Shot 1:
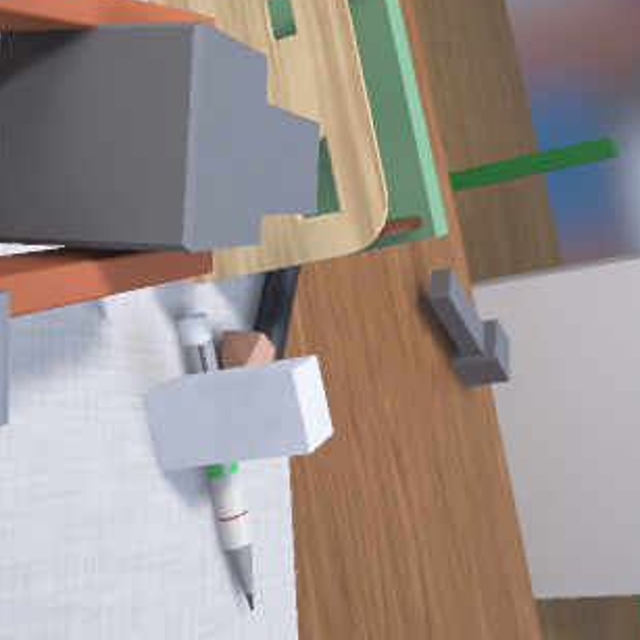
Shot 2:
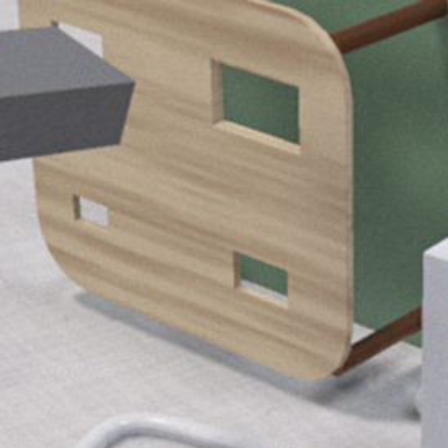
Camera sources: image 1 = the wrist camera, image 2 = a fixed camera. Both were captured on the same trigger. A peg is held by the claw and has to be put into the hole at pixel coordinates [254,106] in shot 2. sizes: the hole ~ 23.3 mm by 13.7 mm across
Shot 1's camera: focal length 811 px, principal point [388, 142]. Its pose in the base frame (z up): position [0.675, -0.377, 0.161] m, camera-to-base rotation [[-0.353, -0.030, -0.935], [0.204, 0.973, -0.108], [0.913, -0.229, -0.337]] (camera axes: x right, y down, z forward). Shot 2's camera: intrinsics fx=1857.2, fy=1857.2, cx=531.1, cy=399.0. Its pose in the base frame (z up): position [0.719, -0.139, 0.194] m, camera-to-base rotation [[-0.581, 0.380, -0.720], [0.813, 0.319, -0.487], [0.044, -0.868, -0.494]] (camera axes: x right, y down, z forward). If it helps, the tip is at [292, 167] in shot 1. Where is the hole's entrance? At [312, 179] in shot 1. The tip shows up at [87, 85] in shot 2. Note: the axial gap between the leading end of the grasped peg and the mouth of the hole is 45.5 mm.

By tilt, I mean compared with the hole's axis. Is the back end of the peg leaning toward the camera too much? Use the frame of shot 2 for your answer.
Yes

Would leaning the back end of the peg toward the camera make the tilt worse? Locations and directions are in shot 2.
Yes

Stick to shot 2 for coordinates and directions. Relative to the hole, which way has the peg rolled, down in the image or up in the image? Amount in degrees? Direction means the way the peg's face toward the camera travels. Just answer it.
Down, 14°

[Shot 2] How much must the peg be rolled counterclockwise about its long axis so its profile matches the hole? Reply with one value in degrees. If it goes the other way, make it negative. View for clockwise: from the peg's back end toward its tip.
+14

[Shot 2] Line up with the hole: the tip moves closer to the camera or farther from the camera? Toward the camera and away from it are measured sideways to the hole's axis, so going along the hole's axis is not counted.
Farther

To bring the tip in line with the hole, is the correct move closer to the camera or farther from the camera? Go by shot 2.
Farther

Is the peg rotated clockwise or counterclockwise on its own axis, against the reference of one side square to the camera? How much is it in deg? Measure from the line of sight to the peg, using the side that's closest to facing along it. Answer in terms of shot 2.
Clockwise, 32°
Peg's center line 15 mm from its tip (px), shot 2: [25, 92]

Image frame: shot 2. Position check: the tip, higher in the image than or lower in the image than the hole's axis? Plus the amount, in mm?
Higher, 15.1 mm
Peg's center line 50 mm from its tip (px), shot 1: [212, 154]
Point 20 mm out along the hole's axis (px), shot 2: [187, 132]
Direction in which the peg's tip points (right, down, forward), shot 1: [0.19, 0.08, 0.98]
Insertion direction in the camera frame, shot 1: [0.35, 0.03, 0.94]

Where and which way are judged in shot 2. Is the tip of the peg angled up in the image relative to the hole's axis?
No

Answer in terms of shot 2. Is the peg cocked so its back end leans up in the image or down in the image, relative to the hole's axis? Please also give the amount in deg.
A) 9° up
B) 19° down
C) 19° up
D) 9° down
A
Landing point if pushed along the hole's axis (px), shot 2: [253, 28]
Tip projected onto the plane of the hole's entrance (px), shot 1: [361, 167]

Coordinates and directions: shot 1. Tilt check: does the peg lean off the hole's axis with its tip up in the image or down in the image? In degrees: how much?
Down, 3°

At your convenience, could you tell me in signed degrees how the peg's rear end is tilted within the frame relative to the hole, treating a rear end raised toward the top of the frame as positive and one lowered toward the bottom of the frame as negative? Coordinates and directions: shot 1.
+3°
